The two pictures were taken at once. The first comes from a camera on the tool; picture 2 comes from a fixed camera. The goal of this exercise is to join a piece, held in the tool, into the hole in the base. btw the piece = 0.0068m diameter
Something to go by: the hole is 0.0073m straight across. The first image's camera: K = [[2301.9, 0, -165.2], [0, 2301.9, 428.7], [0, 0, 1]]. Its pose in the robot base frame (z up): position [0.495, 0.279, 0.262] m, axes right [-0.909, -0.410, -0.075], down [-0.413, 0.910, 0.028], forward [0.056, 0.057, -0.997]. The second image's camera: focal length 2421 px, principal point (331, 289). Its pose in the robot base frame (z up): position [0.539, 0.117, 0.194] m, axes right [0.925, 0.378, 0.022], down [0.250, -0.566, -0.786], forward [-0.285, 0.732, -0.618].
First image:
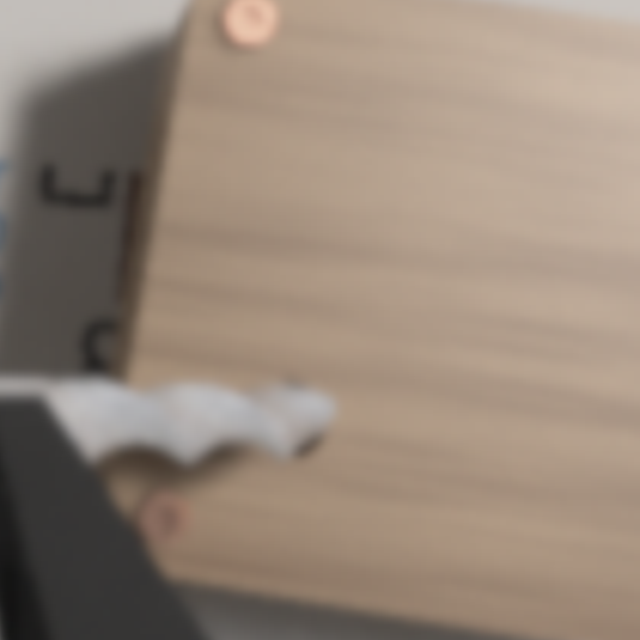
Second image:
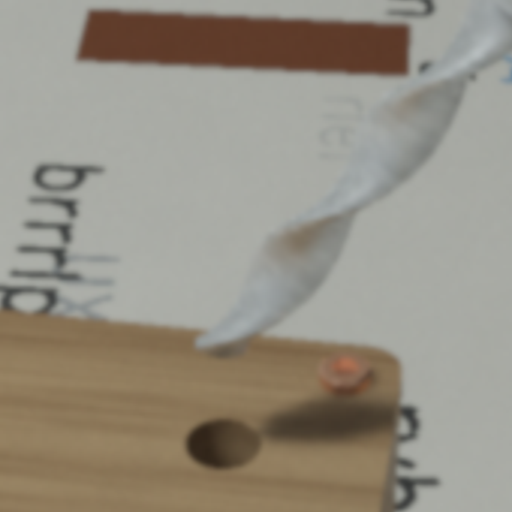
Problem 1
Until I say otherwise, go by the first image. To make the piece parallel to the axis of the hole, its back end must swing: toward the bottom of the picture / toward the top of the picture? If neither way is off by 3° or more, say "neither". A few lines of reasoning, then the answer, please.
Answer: Leading end at (306, 423)
30 mm back along its center line: (141, 424)
If it were straight, that would be at (356, 433)
The difference has a component of 7.2 px toward the top of the picture
At about 12.72 px/mm, that's 7.2 / 12.72 = 0.6 mm
Its back end leans asin(0.6 / 30) = 1° that way, so its leading end points toward the bottom of the picture
Answer: neither
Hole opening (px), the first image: (289, 420)
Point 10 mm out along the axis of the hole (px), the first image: (302, 422)
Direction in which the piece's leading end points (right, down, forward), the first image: [0.60, 0.00, 0.80]
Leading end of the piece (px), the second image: (221, 345)
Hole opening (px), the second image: (223, 444)
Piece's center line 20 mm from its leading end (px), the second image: (344, 199)
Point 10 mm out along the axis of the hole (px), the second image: (222, 363)
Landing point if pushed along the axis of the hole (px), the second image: (222, 444)
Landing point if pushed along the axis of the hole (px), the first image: (289, 420)
